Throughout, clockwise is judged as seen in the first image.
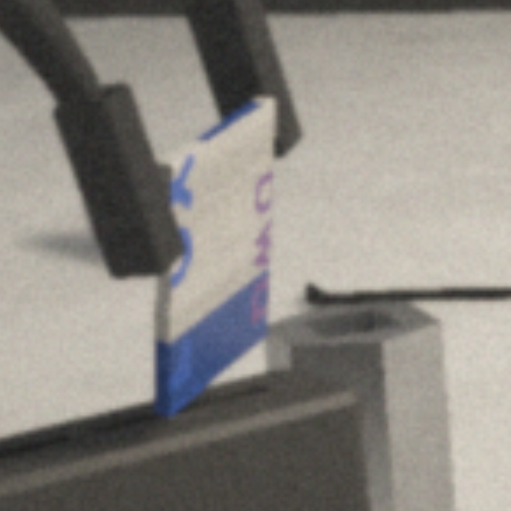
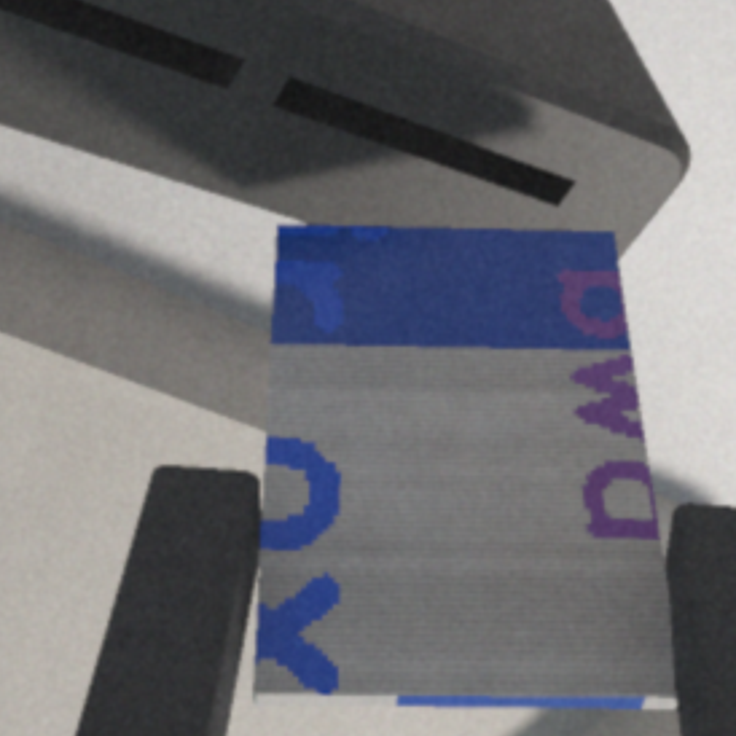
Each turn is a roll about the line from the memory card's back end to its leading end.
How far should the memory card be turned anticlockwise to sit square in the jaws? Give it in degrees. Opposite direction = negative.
3
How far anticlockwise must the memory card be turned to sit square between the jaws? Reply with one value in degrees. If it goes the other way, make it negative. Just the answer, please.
3
